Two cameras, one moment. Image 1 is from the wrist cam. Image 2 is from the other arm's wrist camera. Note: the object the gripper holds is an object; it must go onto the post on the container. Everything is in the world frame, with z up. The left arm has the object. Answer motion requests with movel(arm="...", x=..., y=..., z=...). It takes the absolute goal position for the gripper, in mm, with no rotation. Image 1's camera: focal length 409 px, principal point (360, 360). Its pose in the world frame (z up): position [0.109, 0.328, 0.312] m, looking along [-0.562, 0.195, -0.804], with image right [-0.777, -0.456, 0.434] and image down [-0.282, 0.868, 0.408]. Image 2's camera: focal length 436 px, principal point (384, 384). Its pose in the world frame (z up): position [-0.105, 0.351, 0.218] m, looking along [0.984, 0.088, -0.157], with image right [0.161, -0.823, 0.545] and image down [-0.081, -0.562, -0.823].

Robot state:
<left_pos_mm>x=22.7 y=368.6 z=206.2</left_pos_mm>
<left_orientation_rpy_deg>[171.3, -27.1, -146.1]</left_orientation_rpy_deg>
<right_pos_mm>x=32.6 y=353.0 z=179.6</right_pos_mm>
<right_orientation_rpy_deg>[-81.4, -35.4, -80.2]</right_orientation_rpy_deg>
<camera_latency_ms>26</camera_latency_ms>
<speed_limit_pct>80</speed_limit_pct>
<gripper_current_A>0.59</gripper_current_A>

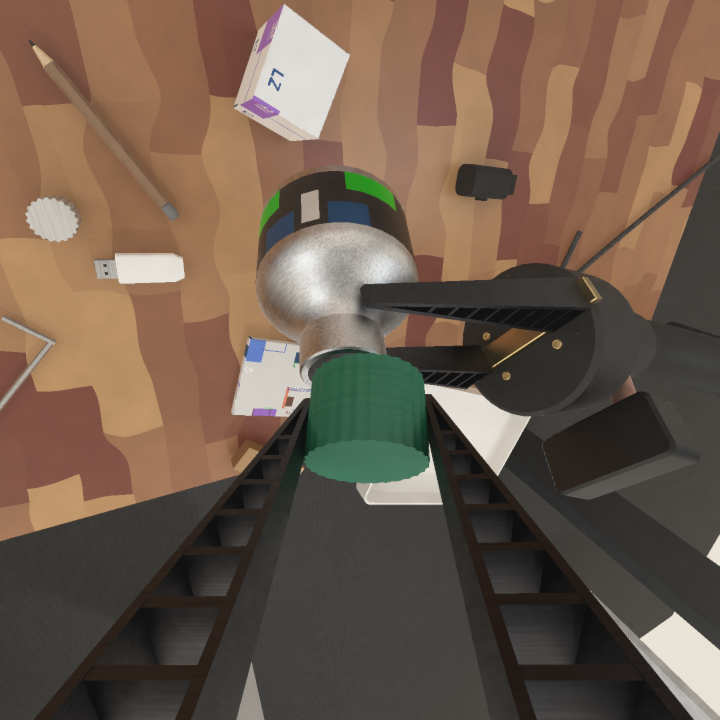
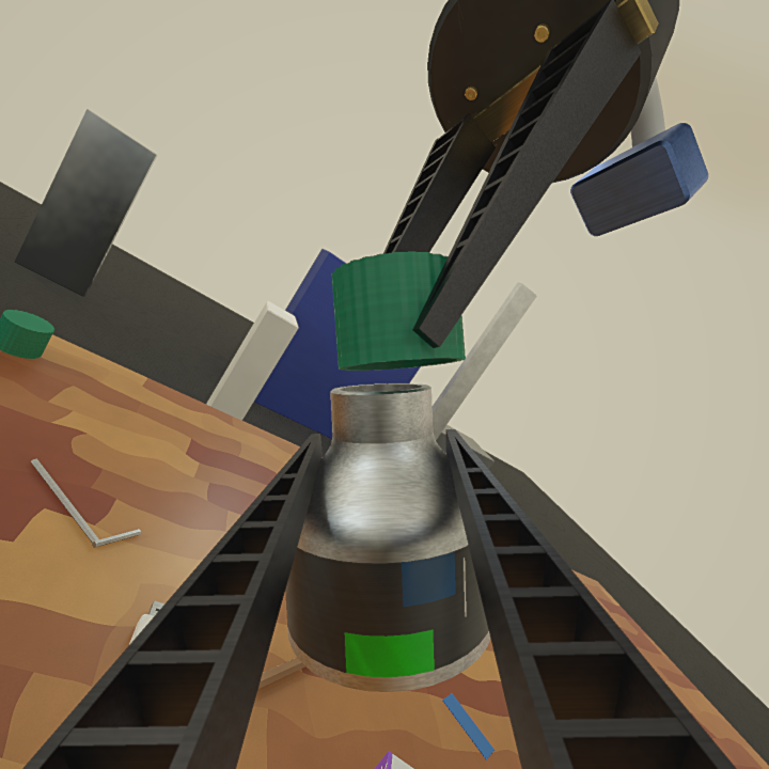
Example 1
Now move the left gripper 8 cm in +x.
movel(arm="left", x=102.7, y=368.6, z=206.2)
